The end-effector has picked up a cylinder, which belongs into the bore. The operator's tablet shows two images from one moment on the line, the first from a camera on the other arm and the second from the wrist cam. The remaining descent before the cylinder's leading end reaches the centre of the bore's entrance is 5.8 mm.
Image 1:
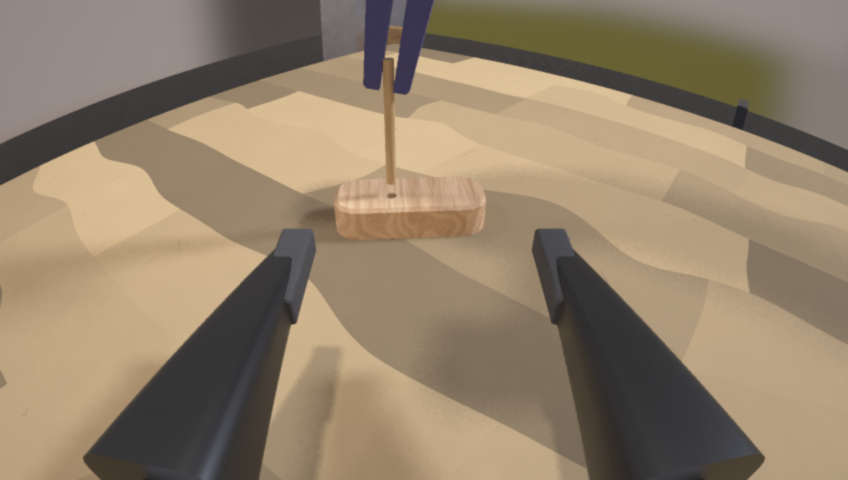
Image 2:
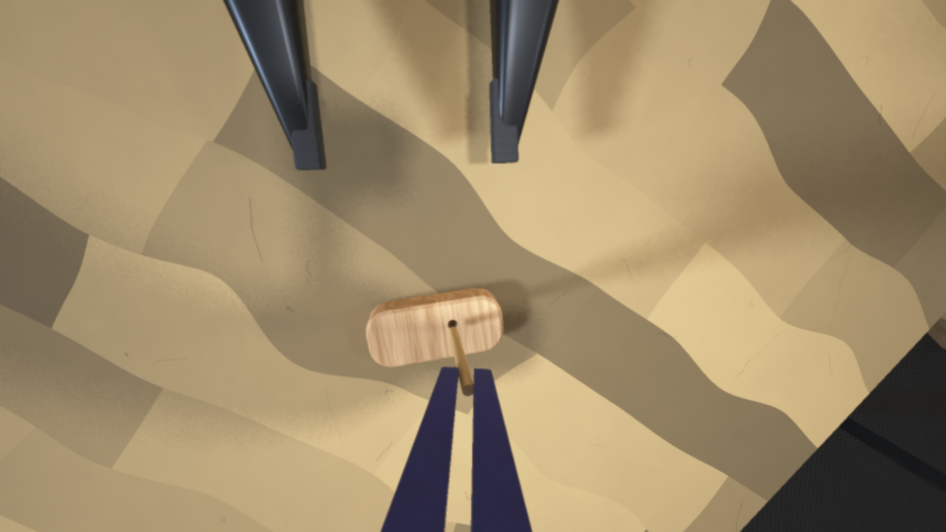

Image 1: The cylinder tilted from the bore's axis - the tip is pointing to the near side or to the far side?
Far side
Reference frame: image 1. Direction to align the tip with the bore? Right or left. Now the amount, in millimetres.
Left, 0.3 mm
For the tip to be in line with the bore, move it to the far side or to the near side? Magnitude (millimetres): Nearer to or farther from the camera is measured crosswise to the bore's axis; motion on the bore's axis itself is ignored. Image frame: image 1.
Near side, 0.6 mm
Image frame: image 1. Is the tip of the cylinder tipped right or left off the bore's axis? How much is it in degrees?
0°
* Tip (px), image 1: [391, 182]
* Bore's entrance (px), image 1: [391, 195]
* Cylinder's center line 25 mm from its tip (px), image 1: [389, 125]
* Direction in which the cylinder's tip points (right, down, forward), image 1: [-0.01, 0.79, 0.61]
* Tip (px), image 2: [453, 331]
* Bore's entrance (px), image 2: [452, 324]
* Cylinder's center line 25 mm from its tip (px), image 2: [459, 354]
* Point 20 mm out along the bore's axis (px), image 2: [457, 343]
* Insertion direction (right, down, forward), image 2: [-0.14, -0.25, 0.96]
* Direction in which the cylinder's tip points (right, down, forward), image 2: [-0.14, -0.20, 0.97]
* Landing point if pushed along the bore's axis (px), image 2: [452, 325]
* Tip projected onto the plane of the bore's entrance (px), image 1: [391, 194]
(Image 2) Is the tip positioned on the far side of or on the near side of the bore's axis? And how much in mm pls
Far side, 0.6 mm
